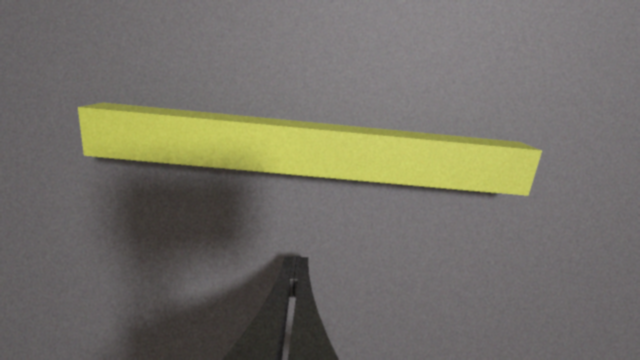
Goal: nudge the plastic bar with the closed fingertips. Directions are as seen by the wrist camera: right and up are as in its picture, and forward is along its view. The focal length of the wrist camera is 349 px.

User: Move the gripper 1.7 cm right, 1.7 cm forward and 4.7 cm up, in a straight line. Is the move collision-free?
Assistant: No.
